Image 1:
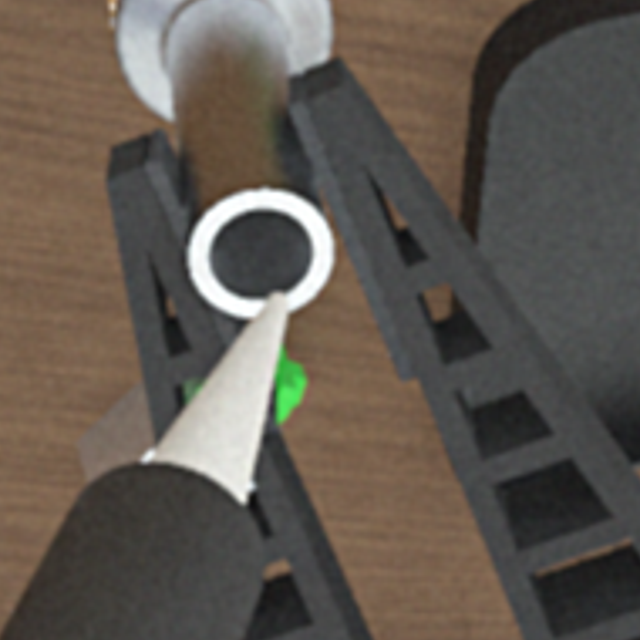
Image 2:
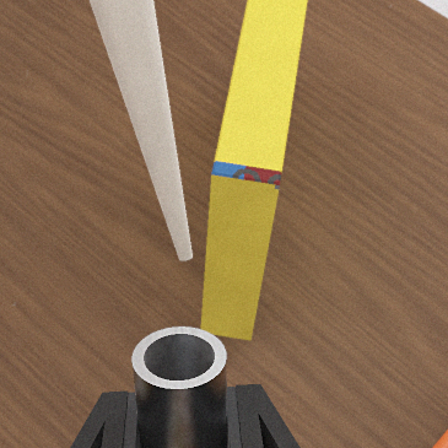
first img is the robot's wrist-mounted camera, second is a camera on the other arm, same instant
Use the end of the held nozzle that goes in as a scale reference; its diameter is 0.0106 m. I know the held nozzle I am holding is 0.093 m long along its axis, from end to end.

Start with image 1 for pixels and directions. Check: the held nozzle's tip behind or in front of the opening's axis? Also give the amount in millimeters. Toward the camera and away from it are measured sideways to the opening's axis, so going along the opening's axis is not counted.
3.7 mm in front
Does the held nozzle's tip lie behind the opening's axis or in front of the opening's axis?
in front
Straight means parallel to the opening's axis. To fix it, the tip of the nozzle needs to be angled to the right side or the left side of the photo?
It needs to be angled to the left side.
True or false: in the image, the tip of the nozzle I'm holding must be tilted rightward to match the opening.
False
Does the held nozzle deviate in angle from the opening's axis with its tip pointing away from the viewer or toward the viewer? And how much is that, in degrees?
10.3° away
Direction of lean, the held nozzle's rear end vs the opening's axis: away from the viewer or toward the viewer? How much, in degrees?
10.3° toward
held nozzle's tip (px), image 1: [278, 302]
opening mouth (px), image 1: [261, 255]
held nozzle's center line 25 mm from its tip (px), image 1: [230, 407]
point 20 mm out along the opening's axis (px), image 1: [277, 353]
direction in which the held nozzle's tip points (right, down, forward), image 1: [0.20, -0.45, 0.87]
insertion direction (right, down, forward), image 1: [-0.06, -0.57, 0.82]
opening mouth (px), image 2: [179, 356]
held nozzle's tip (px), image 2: [186, 258]
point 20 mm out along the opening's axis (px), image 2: [173, 253]
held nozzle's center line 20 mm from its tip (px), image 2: [154, 129]
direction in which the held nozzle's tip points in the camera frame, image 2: [0.20, 0.89, 0.41]
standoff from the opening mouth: 16.7 mm
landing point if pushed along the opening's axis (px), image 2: [189, 342]
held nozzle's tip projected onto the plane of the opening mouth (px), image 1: [264, 223]
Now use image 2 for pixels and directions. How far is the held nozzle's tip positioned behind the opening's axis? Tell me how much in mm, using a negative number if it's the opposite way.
3.4
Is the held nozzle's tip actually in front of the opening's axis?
no
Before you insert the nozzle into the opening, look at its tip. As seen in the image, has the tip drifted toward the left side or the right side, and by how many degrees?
The right side, 10.6 degrees
